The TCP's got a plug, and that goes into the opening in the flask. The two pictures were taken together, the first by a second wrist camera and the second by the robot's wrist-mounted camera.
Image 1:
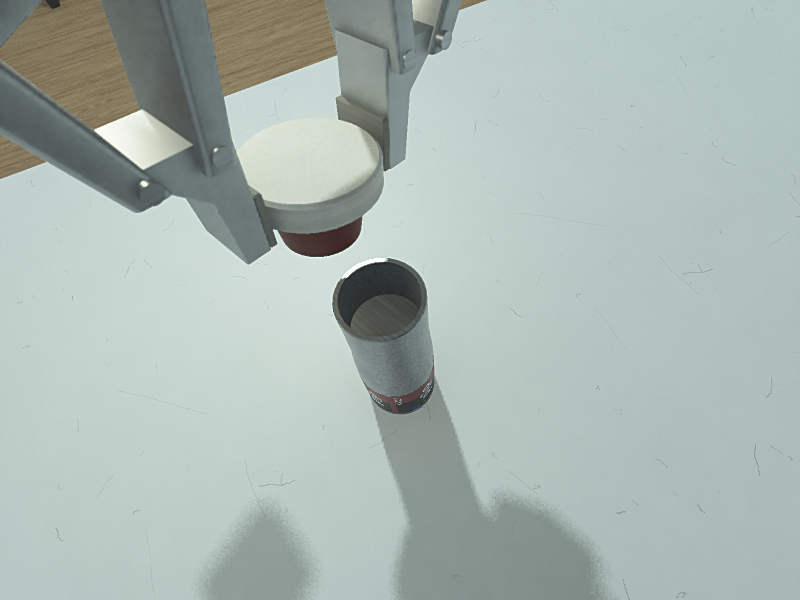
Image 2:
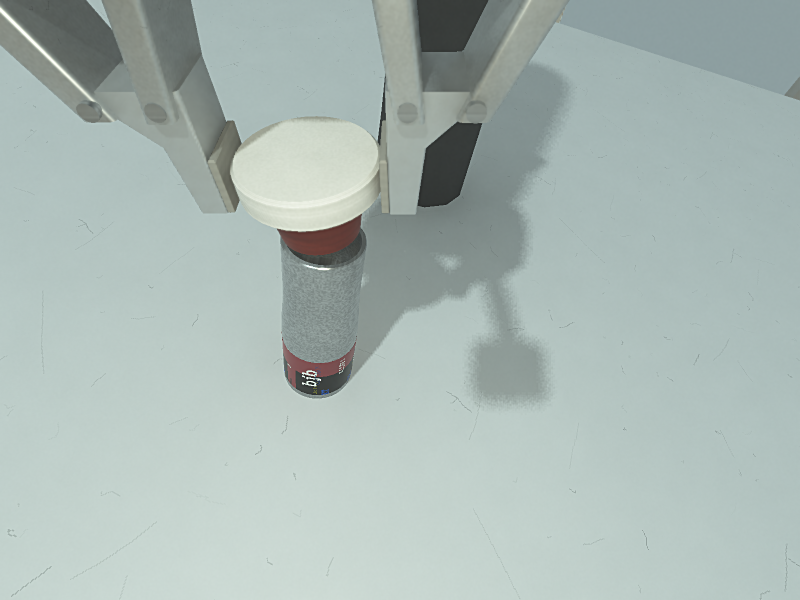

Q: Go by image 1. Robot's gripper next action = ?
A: Tilt the plug's back end 7° to the left and 8° nearer to the camera, pivoting on its lower end. Move the plug 11.0 mm to the right and 17.7 mm nearer to the camera. Then guide it straight in.
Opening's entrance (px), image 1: [379, 297]
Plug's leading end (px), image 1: [321, 227]
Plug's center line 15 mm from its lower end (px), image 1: [313, 190]
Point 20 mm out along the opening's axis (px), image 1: [371, 267]
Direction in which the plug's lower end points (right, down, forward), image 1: [0.01, 0.61, 0.79]
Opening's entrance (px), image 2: [324, 238]
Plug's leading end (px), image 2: [320, 226]
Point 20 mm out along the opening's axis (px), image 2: [326, 196]
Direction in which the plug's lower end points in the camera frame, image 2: [0.01, 0.61, 0.79]
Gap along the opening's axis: 23.7 mm
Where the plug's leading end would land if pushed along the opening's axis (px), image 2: [318, 276]
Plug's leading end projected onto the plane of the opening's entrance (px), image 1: [336, 267]
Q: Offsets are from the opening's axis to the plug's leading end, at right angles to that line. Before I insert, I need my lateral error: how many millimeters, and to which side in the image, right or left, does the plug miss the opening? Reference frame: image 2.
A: 1.4 mm, left
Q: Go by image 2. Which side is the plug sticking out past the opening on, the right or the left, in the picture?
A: left
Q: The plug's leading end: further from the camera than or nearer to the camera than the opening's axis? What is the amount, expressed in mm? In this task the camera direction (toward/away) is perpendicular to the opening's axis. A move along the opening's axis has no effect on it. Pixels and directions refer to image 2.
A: 20.8 mm nearer
